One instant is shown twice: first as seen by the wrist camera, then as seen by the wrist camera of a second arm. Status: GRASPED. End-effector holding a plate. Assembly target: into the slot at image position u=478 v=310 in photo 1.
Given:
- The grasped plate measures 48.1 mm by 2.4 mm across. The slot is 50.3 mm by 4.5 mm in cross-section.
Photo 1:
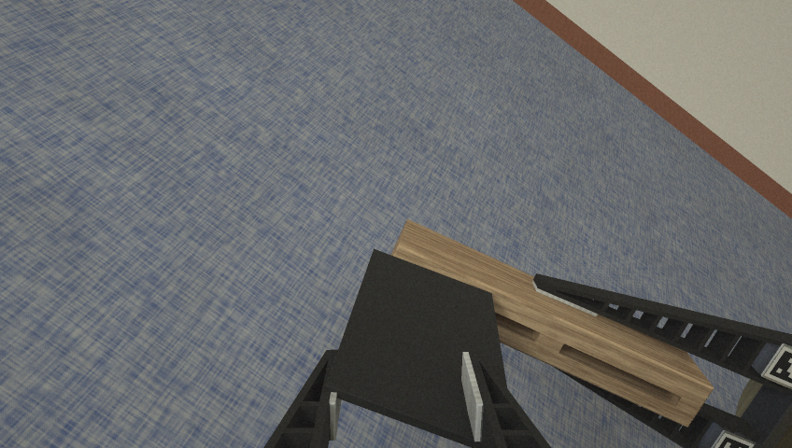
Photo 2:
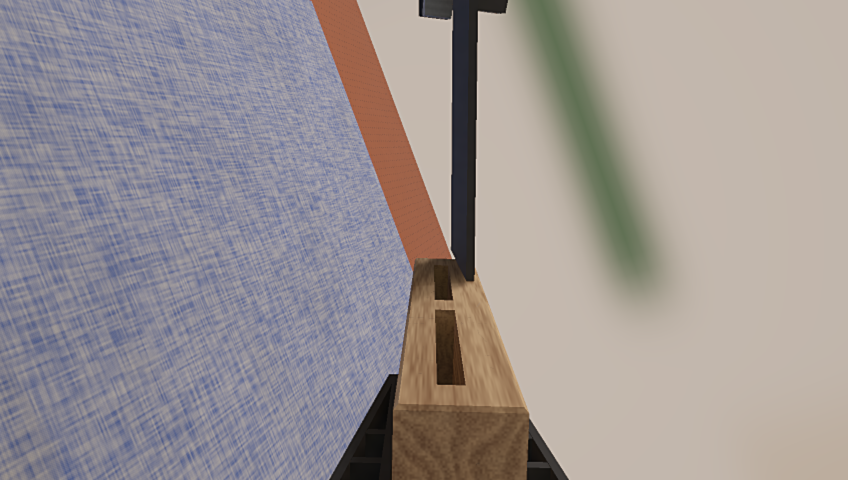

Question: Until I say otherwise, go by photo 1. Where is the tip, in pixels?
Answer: [431, 273]

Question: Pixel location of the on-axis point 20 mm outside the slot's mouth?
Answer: [480, 332]

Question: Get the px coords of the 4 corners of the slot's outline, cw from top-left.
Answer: [422, 279], [540, 332], [535, 342], [417, 289]

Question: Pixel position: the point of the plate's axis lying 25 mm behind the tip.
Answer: [430, 299]

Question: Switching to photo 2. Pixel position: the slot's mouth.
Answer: [442, 280]

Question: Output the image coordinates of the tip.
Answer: [461, 264]

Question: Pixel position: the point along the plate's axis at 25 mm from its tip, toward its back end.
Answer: [462, 183]

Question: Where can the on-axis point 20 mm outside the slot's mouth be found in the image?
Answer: [444, 208]

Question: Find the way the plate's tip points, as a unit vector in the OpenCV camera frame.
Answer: [0.00, 0.99, 0.17]

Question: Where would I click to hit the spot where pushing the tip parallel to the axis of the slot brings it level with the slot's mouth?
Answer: [461, 267]

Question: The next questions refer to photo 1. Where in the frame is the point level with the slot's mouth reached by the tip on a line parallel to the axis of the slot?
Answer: [432, 272]

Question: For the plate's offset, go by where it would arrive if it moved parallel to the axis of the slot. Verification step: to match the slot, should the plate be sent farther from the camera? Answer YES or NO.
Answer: YES

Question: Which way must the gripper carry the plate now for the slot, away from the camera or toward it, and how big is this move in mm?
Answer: Away from the camera, 14.9 mm.

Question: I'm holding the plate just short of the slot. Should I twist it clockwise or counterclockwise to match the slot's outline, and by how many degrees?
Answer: Clockwise, 3 degrees.

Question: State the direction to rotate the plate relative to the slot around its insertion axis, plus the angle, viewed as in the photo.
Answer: clockwise, 3°

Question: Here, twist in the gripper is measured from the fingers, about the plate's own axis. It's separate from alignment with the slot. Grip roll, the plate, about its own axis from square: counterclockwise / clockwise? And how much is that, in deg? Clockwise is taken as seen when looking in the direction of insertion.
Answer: 19 degrees clockwise

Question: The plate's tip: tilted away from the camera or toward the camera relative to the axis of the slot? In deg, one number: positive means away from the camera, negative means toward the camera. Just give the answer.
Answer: -2

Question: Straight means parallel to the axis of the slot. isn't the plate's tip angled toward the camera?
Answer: yes

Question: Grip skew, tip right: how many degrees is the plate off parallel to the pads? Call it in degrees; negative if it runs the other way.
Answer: +5

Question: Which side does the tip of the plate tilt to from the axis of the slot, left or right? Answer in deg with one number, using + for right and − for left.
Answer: -1

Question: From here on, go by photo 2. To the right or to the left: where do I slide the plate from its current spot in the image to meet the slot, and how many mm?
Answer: To the left, 5.4 mm

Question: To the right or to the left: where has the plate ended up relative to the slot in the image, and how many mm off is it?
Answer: To the right, 5.4 mm

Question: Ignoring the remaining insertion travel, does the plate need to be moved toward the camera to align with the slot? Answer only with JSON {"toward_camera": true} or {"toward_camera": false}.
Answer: {"toward_camera": true}

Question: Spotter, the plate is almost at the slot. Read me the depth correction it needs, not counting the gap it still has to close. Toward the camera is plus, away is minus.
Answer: +23.0 mm
